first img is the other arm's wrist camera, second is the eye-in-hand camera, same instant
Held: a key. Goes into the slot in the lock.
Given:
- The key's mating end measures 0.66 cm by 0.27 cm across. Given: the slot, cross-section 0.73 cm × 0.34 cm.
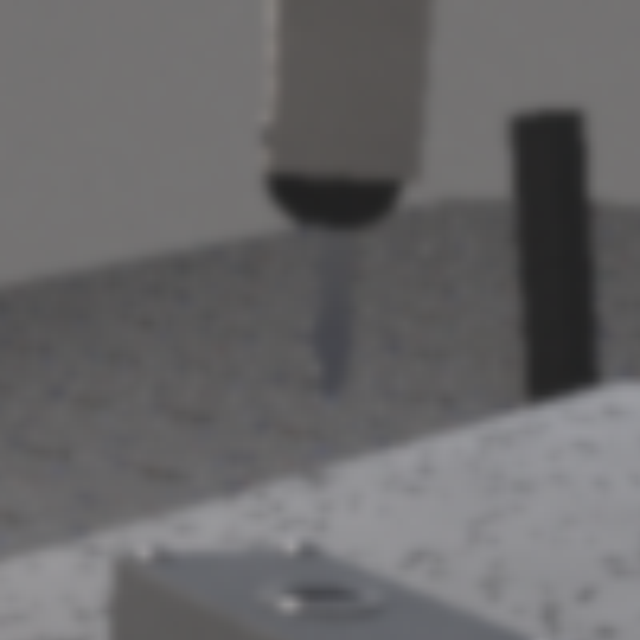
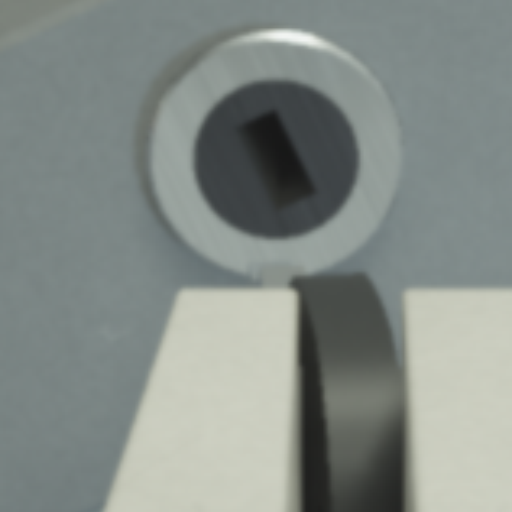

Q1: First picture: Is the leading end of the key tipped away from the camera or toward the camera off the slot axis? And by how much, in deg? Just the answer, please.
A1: 6 deg toward
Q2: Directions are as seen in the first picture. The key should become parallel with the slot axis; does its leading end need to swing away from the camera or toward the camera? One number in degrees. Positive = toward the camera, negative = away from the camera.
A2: -6
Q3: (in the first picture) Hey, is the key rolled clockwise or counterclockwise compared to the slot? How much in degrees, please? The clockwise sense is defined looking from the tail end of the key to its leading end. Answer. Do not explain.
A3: 25 deg clockwise
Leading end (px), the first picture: [326, 397]
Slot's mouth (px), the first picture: [322, 594]
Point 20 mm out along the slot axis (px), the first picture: [329, 464]
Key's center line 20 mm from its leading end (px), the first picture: [331, 261]
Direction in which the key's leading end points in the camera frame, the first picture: [-0.05, 0.99, 0.13]
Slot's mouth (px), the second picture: [276, 160]
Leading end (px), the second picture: [269, 276]
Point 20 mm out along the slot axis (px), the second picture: [276, 242]
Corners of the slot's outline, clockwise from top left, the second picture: [234, 127], [275, 108], [317, 192], [276, 211]
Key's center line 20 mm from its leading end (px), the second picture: [306, 387]
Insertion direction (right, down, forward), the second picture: [-0.03, -0.36, 0.93]
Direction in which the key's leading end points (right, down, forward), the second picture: [-0.14, -0.35, 0.93]
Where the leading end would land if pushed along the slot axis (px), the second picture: [269, 146]
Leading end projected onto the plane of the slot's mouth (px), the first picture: [316, 594]
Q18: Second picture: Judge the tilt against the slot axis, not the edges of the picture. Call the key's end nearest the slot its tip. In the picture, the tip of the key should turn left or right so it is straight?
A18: right
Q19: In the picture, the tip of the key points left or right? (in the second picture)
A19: left
